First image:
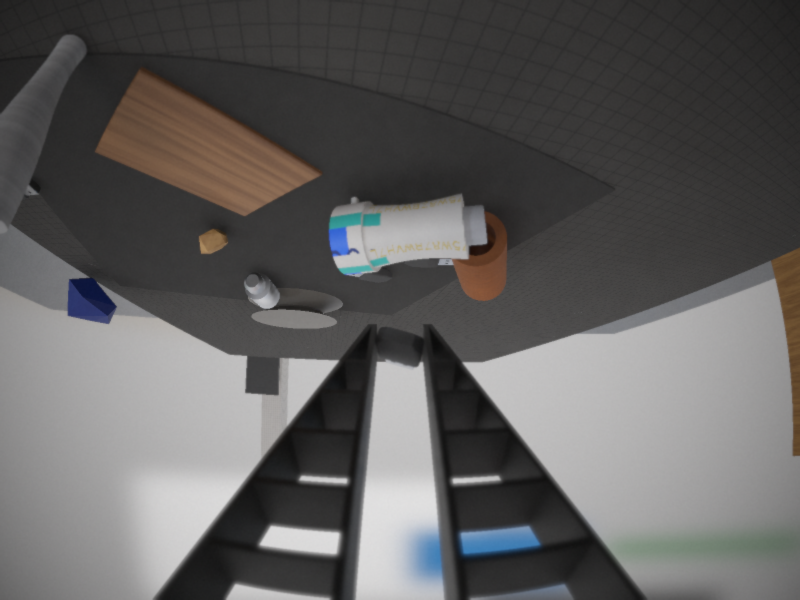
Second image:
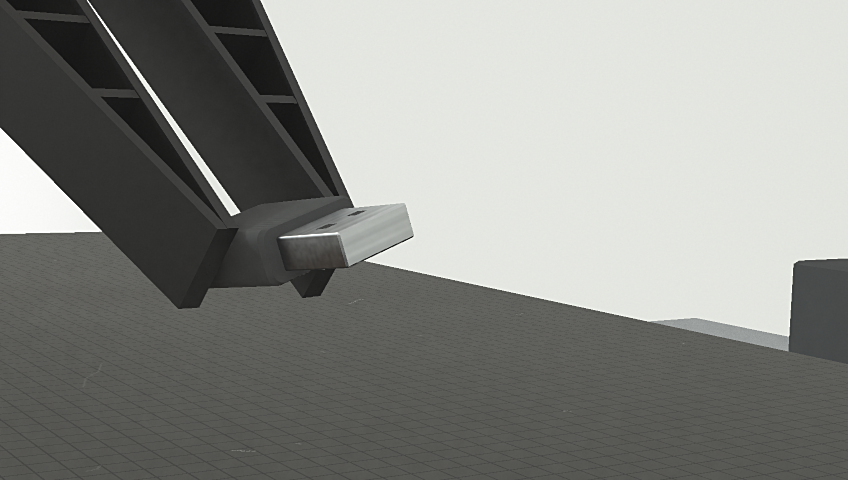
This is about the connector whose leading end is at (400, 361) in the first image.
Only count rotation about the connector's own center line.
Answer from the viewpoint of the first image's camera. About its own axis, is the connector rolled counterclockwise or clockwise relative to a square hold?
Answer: clockwise

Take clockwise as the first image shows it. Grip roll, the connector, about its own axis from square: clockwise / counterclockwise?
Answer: clockwise

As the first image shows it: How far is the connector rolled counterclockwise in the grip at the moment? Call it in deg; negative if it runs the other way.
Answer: -16.3

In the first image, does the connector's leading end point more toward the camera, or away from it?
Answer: away

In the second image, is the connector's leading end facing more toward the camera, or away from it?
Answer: toward
